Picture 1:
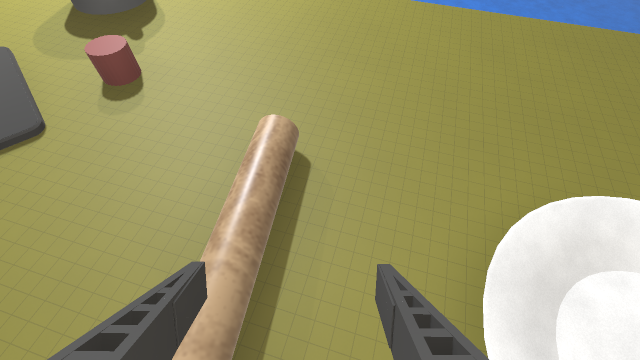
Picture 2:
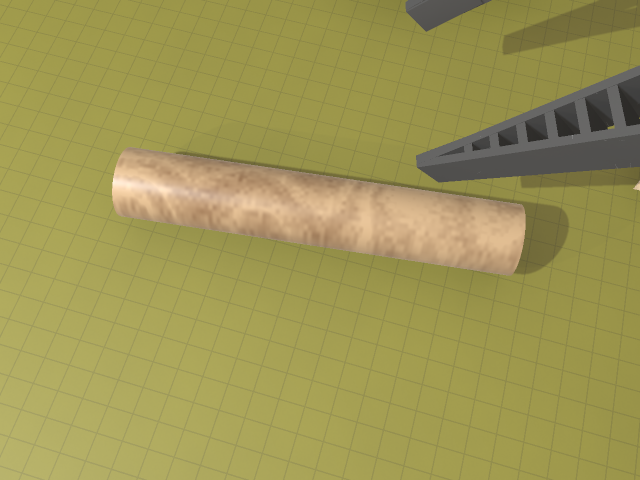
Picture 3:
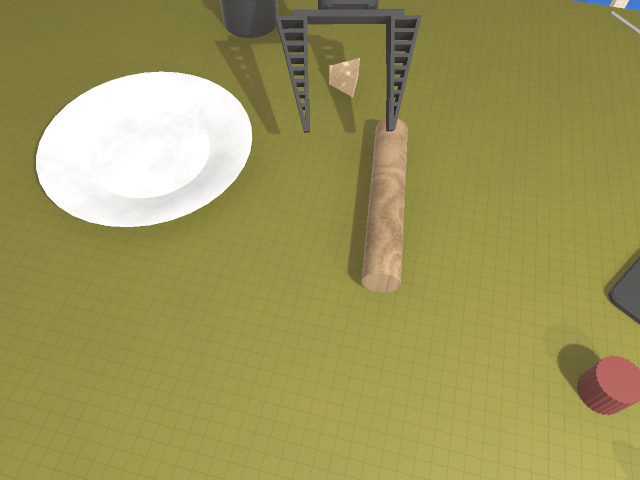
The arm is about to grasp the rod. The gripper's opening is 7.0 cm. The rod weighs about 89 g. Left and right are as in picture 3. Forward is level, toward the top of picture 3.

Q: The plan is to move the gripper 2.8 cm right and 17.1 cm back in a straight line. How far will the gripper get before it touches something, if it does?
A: All the way
